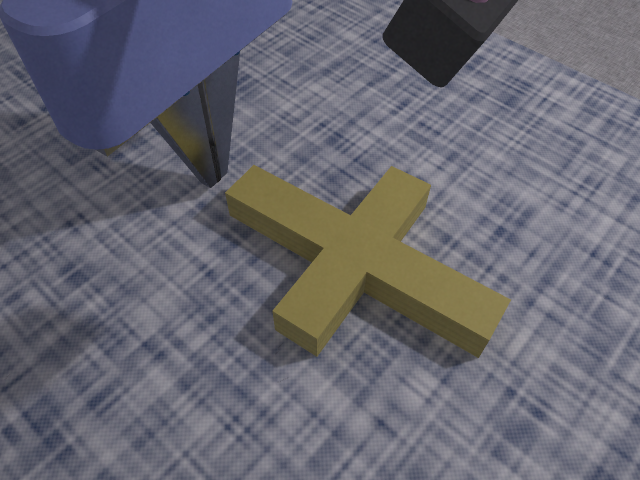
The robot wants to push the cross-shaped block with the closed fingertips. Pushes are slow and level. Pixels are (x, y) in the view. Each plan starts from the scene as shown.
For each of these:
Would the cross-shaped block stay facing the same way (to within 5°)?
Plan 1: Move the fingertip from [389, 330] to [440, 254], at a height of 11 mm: No
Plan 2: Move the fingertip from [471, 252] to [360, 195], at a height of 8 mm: No
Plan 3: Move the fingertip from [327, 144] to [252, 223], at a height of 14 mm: No
